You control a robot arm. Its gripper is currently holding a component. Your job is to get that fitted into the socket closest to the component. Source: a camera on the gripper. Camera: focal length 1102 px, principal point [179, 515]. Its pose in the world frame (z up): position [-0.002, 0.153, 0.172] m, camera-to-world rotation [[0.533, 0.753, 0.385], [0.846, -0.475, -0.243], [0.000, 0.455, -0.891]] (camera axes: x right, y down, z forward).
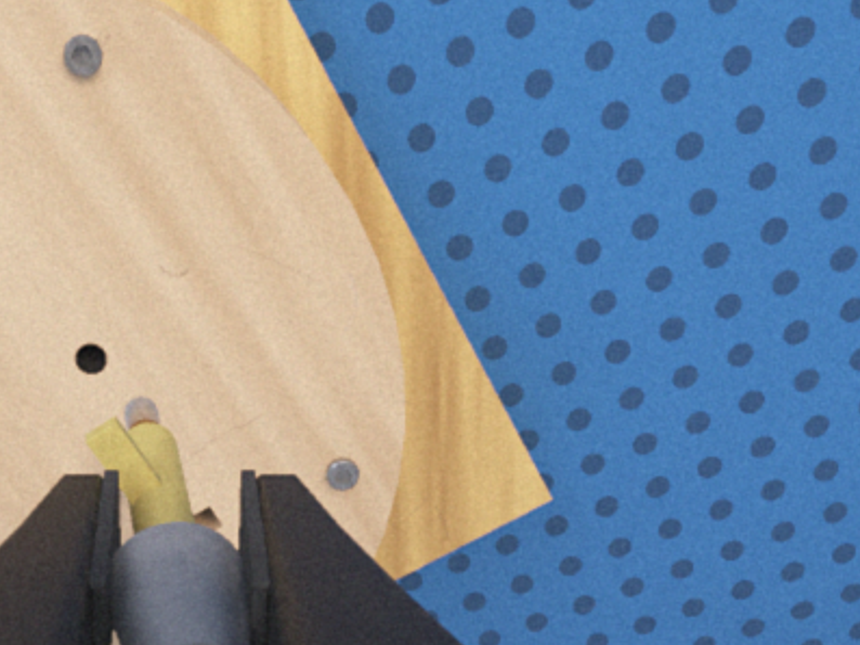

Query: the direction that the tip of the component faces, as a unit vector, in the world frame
[-0.06, -0.09, -0.99]
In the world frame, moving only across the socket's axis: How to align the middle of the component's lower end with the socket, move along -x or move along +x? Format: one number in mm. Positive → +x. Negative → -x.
-2
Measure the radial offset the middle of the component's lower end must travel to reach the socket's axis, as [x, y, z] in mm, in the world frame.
[-1.9, -7.1, 0.0]
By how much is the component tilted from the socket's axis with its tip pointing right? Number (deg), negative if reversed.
-6
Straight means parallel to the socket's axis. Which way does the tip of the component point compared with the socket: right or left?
Left
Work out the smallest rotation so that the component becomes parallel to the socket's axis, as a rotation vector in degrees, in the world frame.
[5, -3, 0]
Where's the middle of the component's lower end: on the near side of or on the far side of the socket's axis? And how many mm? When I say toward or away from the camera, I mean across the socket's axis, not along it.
3 mm to the near side
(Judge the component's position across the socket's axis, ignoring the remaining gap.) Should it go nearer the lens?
No
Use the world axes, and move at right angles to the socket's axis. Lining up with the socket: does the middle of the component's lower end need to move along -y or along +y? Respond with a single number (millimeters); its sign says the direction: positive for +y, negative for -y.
-7
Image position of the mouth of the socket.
[91, 359]
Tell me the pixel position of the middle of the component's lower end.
[140, 412]
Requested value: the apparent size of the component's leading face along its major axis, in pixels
34
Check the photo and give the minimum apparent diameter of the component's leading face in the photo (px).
32
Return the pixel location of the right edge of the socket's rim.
[107, 361]
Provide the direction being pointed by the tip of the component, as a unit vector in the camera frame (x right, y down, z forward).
[-0.10, -0.45, 0.89]
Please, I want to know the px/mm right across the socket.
7.9
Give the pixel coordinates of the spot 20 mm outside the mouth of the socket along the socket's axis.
[78, 418]
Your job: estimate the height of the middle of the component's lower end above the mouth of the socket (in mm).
23
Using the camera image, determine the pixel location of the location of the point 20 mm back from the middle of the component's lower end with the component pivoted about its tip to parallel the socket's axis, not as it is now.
[134, 494]
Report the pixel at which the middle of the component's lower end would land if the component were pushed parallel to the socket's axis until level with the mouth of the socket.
[146, 342]
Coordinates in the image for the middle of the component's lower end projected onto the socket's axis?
[75, 430]
